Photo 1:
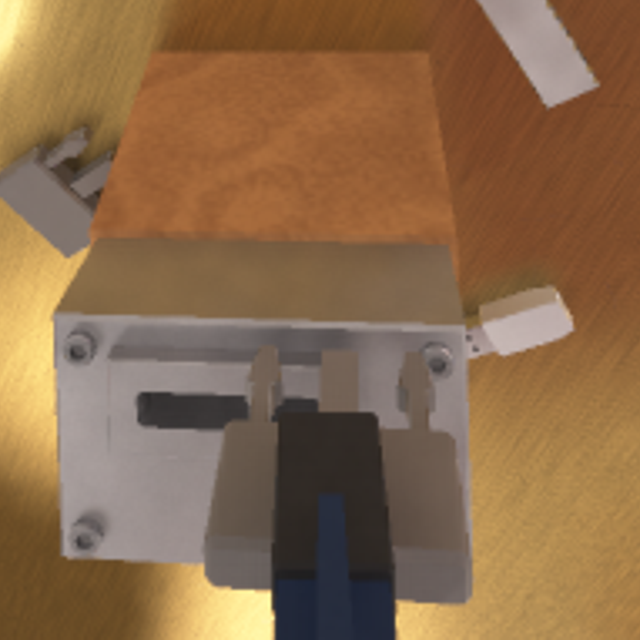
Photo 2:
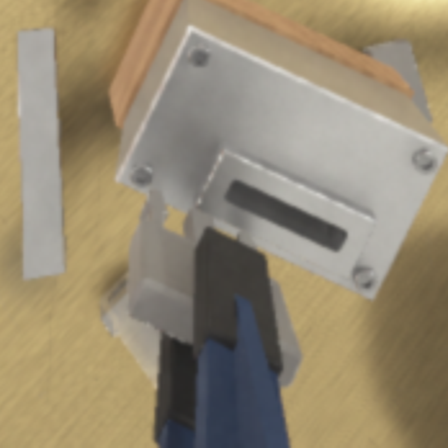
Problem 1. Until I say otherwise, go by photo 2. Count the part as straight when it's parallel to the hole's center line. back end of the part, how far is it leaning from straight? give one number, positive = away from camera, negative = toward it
-5°
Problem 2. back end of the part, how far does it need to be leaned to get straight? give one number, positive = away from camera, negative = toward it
+5°
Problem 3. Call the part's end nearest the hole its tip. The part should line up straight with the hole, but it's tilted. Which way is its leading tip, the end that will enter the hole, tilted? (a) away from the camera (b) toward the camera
a
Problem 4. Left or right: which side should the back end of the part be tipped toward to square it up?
Left
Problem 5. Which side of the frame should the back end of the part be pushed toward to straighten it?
Left
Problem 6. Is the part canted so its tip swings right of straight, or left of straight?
Left
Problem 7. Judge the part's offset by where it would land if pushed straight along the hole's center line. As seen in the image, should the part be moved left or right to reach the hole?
Right
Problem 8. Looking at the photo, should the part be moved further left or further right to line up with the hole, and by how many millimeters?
Further right, 22.5 mm
